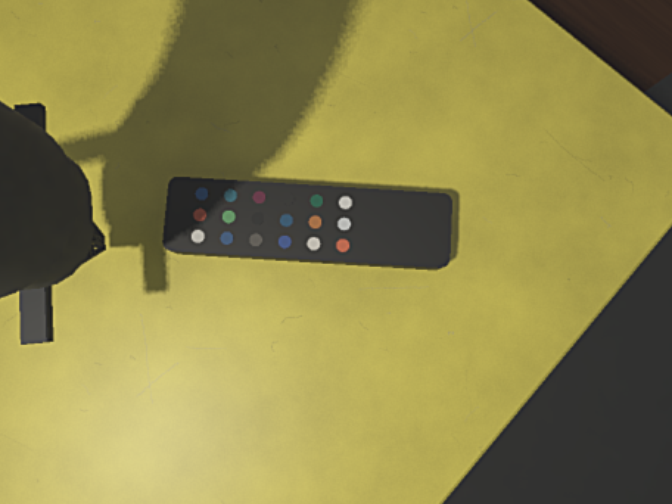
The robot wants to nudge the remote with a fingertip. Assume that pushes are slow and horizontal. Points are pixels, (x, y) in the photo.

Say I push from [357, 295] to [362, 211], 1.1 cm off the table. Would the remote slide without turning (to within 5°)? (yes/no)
no
